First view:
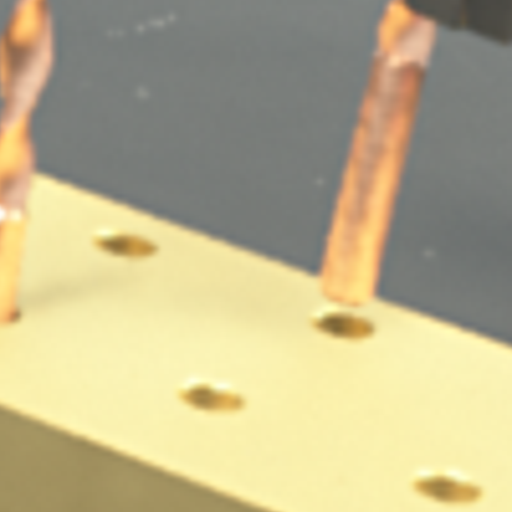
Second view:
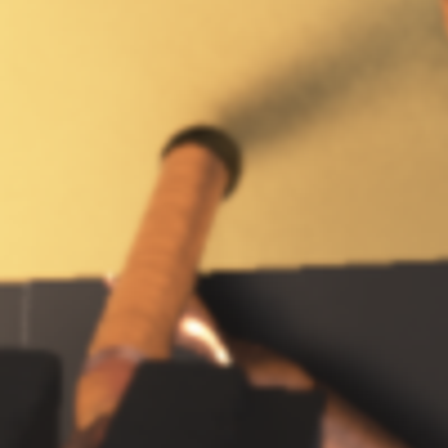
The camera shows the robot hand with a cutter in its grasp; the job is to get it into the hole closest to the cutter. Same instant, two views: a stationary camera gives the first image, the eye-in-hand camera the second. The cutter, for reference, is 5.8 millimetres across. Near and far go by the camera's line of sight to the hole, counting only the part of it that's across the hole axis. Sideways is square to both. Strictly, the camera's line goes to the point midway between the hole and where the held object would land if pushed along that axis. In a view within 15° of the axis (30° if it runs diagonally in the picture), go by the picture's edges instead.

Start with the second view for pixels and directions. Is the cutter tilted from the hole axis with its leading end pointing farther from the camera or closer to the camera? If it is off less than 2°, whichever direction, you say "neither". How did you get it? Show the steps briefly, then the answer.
Leading end at (194, 173)
30 mm back along its center line: (113, 400)
If it were straight, that would be at (115, 354)
The difference has a component of 45.2 px farther from the camera
At about 13.61 px/mm, that's 45.2 / 13.61 = 3.3 mm
Its tail end leans asin(3.3 / 30) = 6° that way, so its leading end points closer to the camera
=> Closer

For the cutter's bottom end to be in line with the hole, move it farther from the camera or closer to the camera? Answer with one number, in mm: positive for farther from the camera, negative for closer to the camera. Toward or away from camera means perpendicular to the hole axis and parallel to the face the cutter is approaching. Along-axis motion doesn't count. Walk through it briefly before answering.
The second view: leading end at (194, 173), hole at (201, 166)
The first view: leading end at (343, 298), hole at (342, 325)
Let g be the gap along the axis, d the offset away from the second view's camera, and s the offset to the right in the second view
s ≈ -0.3 mm
In the second view it looks 0.7 mm out along the axis: 0.43 g + 0.9 d = 0.7
In the first view it looks 2.9 mm out along the axis: 0.92 g + 0.23 d + 0.31 s = 2.9
Solving: g = 3.5 mm, d = -0.9 mm
=> 0.9

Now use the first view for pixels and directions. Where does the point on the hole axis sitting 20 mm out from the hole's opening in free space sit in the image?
(371, 158)

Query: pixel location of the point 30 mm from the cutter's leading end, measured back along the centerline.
(405, 40)

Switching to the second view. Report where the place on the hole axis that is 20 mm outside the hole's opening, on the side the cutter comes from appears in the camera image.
(154, 275)

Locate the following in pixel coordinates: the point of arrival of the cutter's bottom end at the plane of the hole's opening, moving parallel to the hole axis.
(201, 156)

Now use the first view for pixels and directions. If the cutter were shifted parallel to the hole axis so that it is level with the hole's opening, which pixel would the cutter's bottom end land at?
(338, 326)

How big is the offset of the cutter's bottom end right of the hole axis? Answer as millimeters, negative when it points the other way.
-0.5
